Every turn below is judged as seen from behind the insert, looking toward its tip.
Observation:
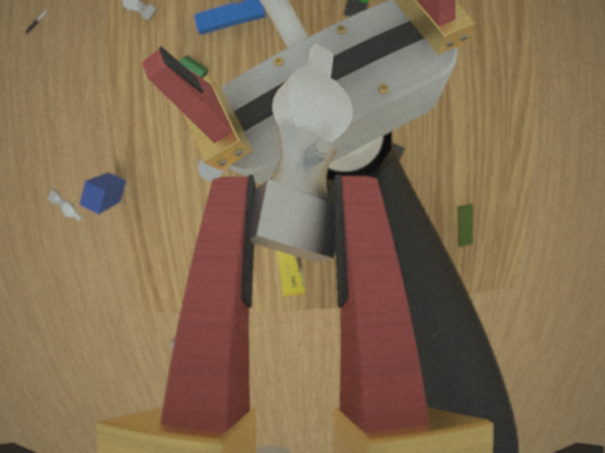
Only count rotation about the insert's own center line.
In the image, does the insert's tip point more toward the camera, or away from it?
Away
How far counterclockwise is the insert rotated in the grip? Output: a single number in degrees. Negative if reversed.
-30
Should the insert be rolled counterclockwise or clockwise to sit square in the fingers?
Counterclockwise
